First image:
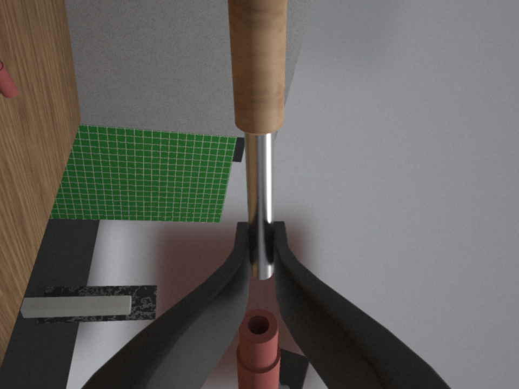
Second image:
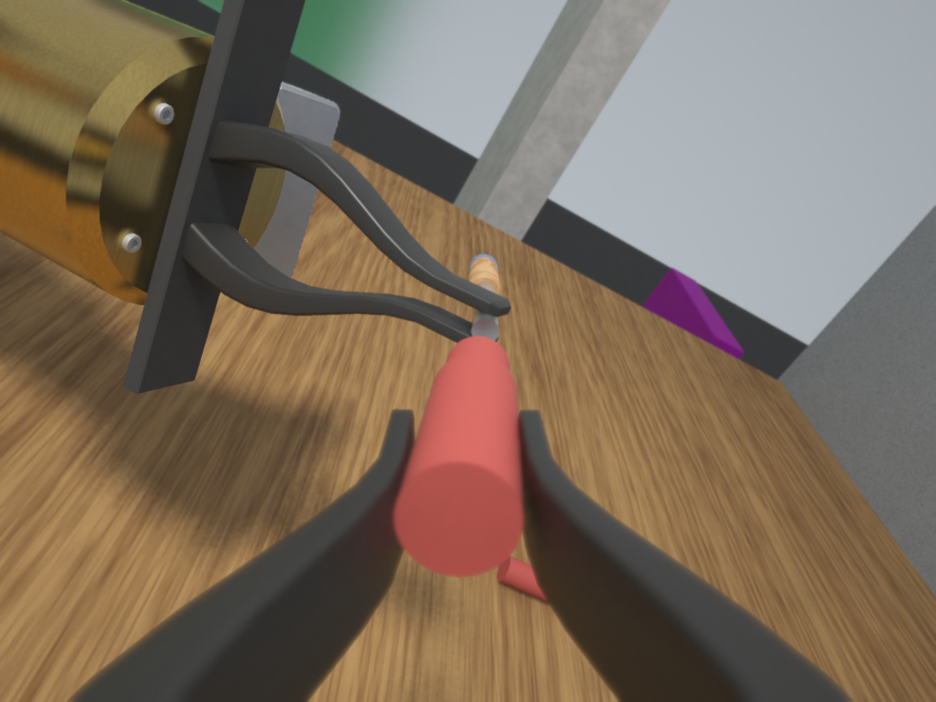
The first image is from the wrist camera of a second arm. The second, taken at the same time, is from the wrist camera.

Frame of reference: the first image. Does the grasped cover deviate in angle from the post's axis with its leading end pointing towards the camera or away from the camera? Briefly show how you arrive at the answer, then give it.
Leading end at [258, 324]
30 mm back along its center line: [258, 373]
If it were straight, that would be at [259, 371]
The difference has a component of 2.5 px towards the camera
At about 2.7 px/mm, that's 2.5 / 2.7 = 0.9 mm
Its tail end leans asin(0.9 / 30) = 2° that way, so its leading end points away from the camera
Answer: Away

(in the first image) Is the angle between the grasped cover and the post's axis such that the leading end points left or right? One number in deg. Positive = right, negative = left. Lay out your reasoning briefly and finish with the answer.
Leading end at [258, 324]
30 mm back along its center line: [258, 373]
If it were straight, that would be at [259, 371]
The difference has a component of 1.6 px left
At about 2.74 px/mm, that's 1.6 / 2.74 = 0.6 mm
Its tail end leans asin(0.6 / 30) = 1° that way, so its leading end points right
Answer: 1

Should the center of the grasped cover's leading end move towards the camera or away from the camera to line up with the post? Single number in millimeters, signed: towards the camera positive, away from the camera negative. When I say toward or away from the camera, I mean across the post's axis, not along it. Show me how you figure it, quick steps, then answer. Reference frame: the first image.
The first image: leading end at [258, 324], post at [261, 270]
The second image: leading end at [477, 366], post at [485, 331]
Let g be the gap along the axis, d the offset away from the first image's camera, and s the offset to the right in the first image
s ≈ -1.3 mm
In the first image it looks 16.8 mm out along the axis: 0.64 g - 0.77 d - 0.01 s = 16.8
In the second image it looks -1.7 mm across the axis (right is positive): 0.92 d + 0.4 s = -1.7
Solving: g = 24.7 mm, d = -1.3 mm
Answer: -1.3
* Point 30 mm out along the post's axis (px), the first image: [262, 330]
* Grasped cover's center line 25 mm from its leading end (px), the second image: [471, 414]
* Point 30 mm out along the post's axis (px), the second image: [486, 371]
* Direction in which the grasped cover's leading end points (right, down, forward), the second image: [0.04, -0.28, 0.96]
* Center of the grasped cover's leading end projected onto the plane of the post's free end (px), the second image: [478, 334]
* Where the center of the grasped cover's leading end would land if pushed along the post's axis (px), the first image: [257, 274]

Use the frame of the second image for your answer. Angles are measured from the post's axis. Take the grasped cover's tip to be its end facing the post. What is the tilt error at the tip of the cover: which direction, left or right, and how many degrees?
Right, 2°

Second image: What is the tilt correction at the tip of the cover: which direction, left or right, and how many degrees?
Left, 2°
